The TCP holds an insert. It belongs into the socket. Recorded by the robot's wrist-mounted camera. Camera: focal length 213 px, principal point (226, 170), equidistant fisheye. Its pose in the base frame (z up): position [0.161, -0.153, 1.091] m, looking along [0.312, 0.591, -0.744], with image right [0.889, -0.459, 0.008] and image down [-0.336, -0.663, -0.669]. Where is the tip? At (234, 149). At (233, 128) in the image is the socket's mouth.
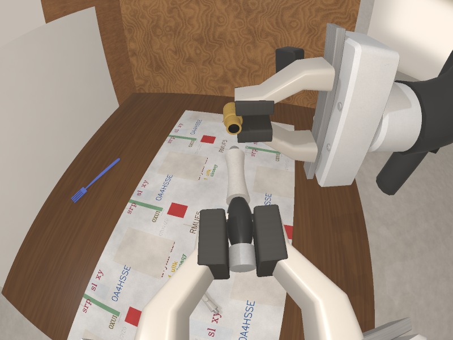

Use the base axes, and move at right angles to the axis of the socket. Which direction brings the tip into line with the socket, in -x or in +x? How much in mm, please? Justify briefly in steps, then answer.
Move right ≈ 1.1 mm, along [0.90, -0.42, 0.11]
Move away from the camera ≈ -8.7 mm, along [0.09, -0.06, -0.99]
x: 1.1 × 0.9 + -8.7 × 0.09 = 0.2 mm
So: +x, 0.2 mm
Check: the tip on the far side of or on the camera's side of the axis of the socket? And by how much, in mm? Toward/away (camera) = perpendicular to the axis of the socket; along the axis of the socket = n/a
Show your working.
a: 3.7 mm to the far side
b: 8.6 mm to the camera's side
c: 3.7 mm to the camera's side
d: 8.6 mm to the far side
Tip at (234, 149), socket at (233, 128)
Gap along the axis ≈ 9.7 mm
Pushed straight in, it lands at (233, 139)
Its miss has a component of 10.5 px away from the camera
Scale that way ≈ 1.22 px/mm
Offset = 10.5 / 1.22 = 8.6 mm
So: d
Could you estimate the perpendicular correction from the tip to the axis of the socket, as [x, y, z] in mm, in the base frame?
[0.2, 0.1, 8.7]
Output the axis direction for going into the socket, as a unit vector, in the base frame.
[0.43, 0.90, -0.02]
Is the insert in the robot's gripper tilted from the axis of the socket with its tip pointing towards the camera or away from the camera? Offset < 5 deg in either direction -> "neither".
neither
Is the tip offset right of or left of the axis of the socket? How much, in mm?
left, 1.1 mm
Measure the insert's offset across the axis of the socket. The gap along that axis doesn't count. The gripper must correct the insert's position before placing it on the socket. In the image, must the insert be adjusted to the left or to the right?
To the right
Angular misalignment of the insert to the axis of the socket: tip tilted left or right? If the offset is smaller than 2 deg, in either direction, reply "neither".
neither
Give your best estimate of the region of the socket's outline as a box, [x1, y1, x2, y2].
[228, 124, 239, 133]
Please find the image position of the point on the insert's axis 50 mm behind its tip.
(239, 218)
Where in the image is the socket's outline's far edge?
(234, 133)
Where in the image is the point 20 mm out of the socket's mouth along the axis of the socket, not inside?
(236, 149)
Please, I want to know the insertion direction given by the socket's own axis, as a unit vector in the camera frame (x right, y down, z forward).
[-0.04, -0.73, 0.68]
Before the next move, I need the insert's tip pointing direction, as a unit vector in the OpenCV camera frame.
[-0.03, -0.72, 0.70]
